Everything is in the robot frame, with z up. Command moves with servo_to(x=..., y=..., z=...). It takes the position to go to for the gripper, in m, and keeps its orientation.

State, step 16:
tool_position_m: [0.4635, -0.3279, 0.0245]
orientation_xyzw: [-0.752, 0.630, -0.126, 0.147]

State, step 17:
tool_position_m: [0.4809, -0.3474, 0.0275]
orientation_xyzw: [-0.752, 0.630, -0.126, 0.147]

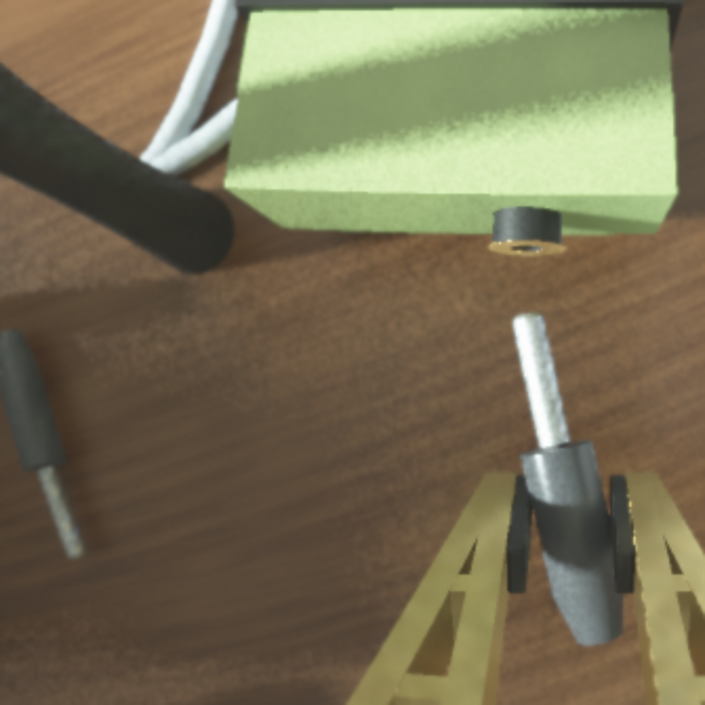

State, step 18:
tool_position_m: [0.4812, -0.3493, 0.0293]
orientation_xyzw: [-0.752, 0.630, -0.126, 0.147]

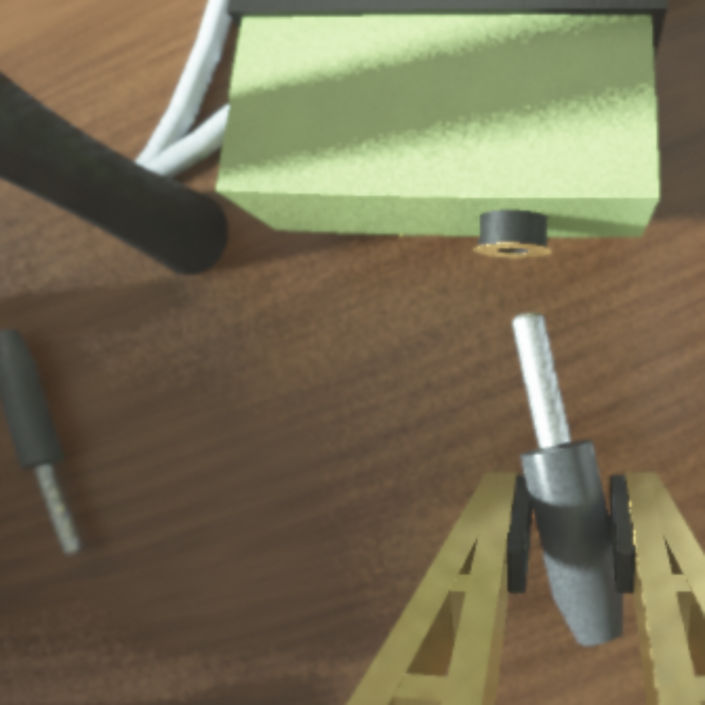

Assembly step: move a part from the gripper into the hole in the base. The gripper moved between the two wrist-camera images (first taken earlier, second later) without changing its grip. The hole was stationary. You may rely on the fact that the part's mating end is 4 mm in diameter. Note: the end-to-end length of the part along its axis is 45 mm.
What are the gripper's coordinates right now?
[0.4812, -0.3493, 0.0293]
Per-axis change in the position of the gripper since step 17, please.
[0.0003, -0.0019, 0.0018]
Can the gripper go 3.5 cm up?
servo_to(x=0.4812, y=-0.3493, z=0.0643)
